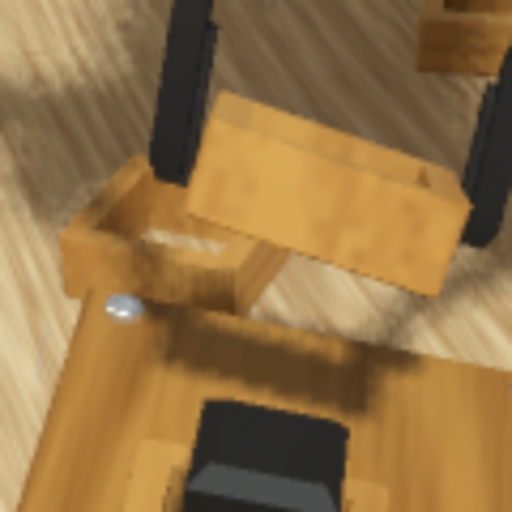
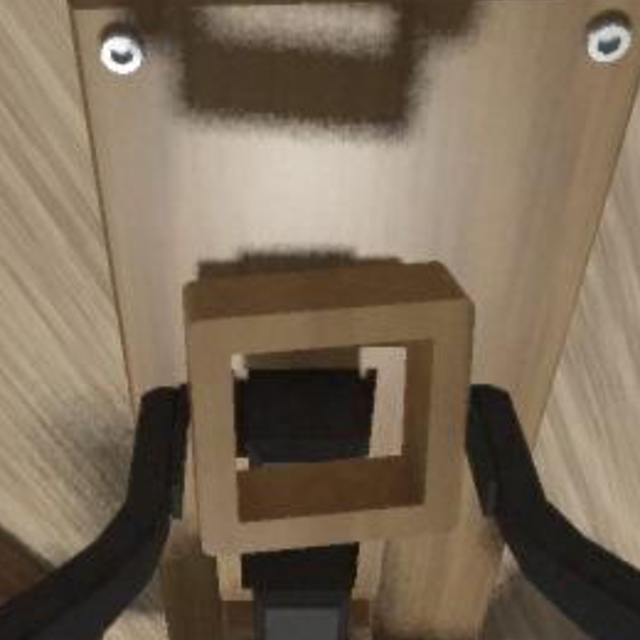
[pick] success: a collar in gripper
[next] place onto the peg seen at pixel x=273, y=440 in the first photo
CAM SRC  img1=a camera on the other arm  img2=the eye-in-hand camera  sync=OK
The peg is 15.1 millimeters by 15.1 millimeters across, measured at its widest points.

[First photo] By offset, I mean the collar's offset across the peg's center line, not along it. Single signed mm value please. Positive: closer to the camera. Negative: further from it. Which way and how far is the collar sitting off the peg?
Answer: -28.2
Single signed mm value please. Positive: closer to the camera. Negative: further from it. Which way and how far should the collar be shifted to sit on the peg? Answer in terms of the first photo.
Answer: 28.2
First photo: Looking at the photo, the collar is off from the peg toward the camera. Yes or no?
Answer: No
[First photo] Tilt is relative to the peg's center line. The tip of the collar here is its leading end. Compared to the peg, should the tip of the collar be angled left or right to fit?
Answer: Right.
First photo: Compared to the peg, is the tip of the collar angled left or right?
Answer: Left.
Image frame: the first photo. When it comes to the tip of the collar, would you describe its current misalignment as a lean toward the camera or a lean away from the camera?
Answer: Toward
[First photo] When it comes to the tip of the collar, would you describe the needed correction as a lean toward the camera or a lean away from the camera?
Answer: Away
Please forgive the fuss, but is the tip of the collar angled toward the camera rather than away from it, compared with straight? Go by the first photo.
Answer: Yes
